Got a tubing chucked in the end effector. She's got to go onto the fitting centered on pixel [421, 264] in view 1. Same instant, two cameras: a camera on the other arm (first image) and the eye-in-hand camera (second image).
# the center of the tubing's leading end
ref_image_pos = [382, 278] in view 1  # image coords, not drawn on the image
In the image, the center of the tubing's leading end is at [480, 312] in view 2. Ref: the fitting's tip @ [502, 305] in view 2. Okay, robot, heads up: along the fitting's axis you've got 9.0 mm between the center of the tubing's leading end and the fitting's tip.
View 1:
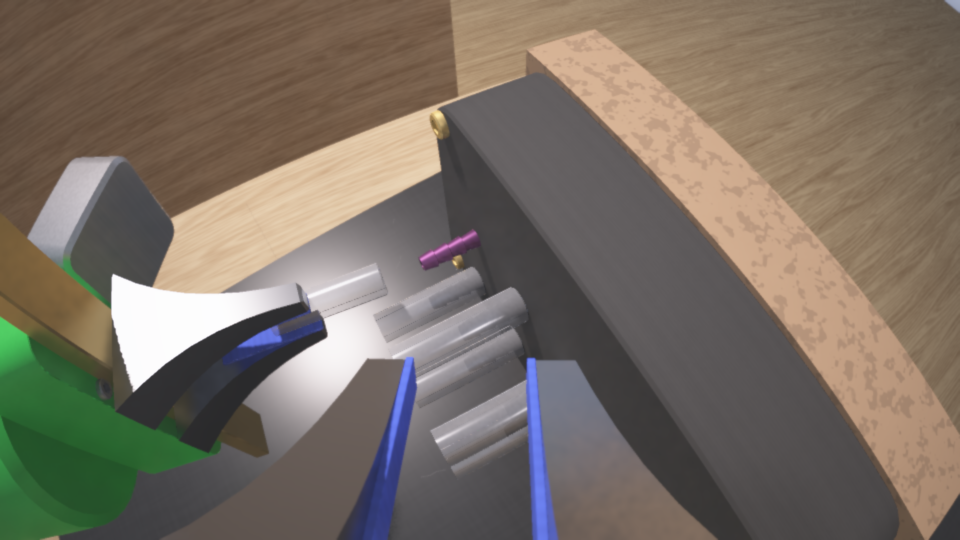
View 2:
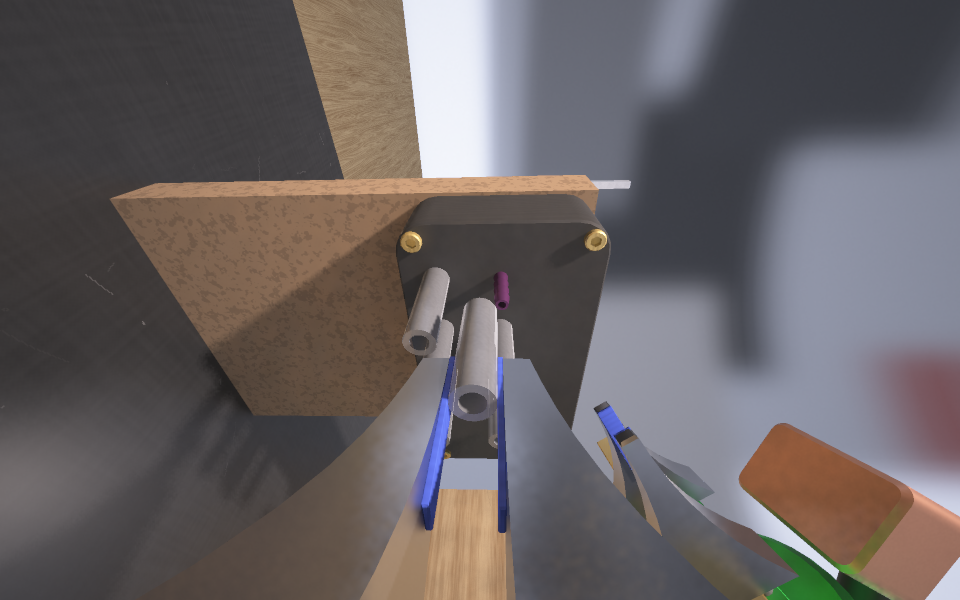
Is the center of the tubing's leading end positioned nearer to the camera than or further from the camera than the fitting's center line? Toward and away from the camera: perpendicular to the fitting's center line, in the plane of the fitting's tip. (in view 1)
Further
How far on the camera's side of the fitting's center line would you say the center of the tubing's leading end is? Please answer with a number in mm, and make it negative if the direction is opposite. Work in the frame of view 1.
-7.0
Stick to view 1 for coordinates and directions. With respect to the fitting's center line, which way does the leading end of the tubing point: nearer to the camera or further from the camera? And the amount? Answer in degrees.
Nearer, 4°
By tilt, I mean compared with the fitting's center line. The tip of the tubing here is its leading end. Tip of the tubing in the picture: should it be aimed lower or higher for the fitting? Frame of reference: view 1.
higher
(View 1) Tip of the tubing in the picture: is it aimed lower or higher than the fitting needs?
lower
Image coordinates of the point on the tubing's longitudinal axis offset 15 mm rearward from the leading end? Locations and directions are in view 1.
[324, 300]
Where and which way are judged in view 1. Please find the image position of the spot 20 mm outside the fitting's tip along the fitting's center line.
[341, 302]
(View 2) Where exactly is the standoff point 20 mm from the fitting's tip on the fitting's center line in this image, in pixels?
[504, 358]
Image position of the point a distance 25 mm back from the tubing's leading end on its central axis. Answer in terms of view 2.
[474, 385]
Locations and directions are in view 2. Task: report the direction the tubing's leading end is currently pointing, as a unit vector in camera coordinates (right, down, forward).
[0.04, -0.47, 0.88]
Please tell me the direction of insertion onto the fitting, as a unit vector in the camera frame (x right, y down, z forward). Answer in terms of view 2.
[0.03, -0.57, 0.82]
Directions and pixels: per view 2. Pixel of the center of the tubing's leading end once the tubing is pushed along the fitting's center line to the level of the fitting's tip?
[481, 291]
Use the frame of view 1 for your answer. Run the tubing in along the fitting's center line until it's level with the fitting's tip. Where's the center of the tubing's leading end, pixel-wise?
[416, 262]
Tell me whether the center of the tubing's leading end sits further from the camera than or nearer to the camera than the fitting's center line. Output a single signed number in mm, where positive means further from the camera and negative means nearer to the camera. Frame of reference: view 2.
-4.4
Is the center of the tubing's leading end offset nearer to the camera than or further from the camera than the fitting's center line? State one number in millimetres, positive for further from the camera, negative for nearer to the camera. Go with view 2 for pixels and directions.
-4.4
